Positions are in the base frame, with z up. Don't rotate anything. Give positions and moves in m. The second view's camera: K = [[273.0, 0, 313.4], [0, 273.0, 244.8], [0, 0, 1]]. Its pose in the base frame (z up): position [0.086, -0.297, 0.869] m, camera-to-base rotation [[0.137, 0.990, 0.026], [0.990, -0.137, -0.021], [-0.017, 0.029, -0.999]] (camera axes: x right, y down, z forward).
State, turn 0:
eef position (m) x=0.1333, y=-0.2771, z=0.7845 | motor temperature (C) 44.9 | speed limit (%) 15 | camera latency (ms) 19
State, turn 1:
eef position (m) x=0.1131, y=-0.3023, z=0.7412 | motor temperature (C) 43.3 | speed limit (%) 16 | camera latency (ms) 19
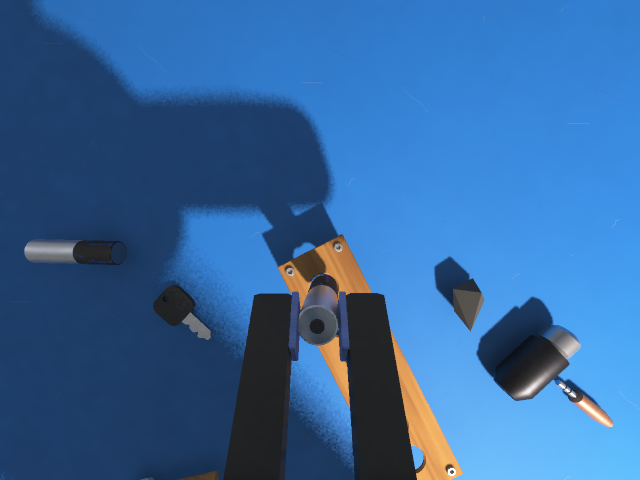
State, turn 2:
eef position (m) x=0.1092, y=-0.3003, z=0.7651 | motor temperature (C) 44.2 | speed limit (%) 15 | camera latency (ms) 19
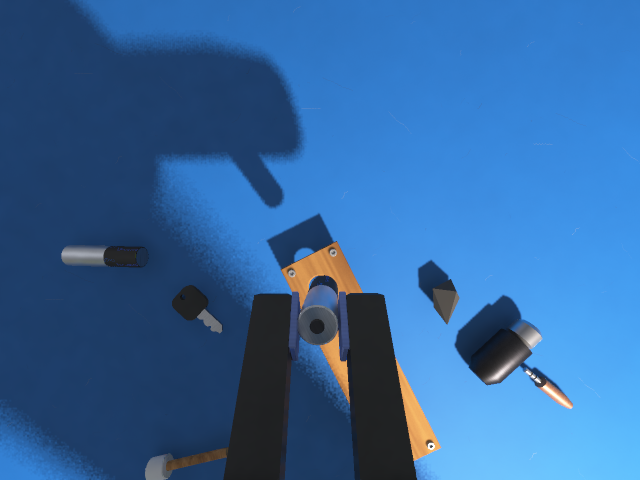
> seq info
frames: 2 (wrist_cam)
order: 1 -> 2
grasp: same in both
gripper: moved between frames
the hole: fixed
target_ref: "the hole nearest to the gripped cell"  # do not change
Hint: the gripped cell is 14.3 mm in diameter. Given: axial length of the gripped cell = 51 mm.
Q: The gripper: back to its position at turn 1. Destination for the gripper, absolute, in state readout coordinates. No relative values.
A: x=0.1131, y=-0.3023, z=0.7412
